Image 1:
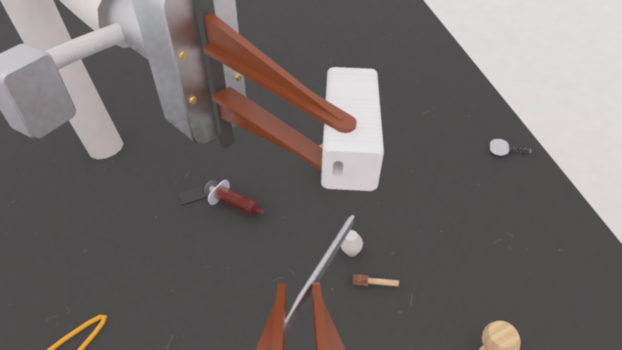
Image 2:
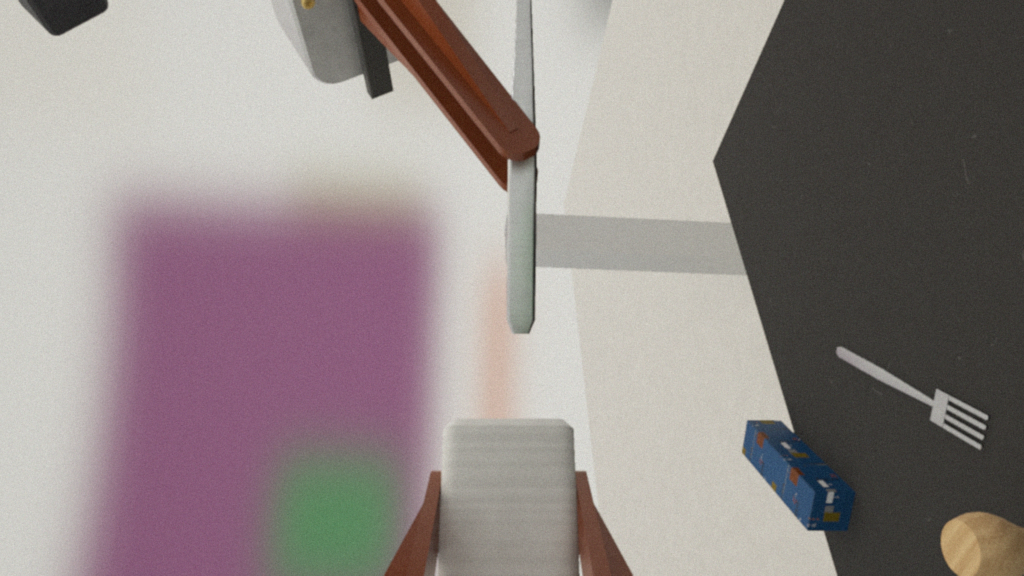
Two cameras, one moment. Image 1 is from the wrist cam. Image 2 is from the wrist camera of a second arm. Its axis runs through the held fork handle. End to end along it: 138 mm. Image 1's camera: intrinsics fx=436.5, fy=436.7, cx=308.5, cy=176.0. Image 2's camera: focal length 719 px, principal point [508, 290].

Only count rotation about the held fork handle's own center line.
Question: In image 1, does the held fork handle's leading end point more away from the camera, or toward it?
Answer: Away
